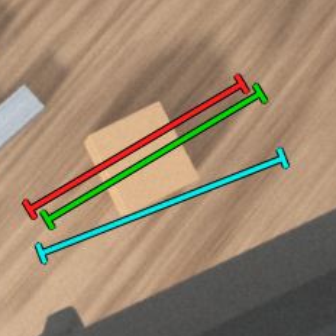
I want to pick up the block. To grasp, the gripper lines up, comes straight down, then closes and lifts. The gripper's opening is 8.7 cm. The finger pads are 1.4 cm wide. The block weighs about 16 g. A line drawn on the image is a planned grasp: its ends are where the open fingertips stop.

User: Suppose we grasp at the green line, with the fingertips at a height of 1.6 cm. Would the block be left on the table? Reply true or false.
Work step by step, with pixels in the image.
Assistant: Open fingertips: (47, 219) and (260, 93)
Way in: clear.
The fingers overlap it by 0.6 cm from their tips.
Width at the pads: 2.6 cm
Once gripped, the pads press on it head-on.
Weight: about 16 g
Center of mass: (139, 160), 0.2 cm horizontally from the middle of where it's gripped
The pads can hold that.
Answer: false
